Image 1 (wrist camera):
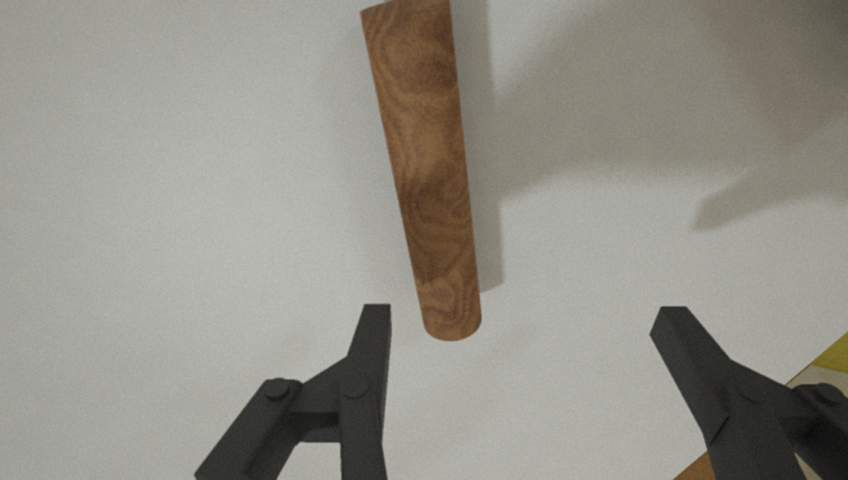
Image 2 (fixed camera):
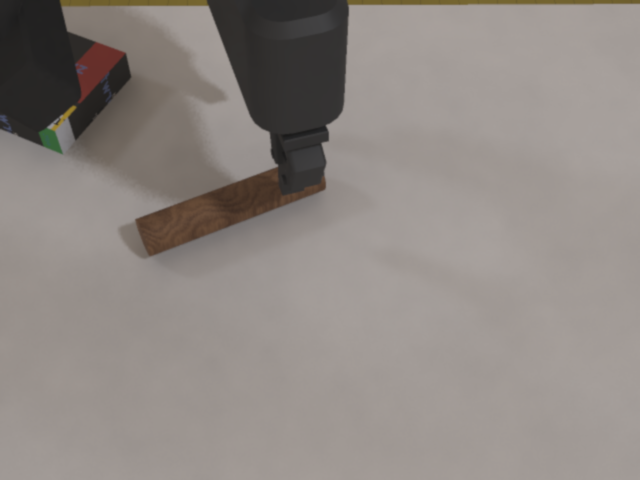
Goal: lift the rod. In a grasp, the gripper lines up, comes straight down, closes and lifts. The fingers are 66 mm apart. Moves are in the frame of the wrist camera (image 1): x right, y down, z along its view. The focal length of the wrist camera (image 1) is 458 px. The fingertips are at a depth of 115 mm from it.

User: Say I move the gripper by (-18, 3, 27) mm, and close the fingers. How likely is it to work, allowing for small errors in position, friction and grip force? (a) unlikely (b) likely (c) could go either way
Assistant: b
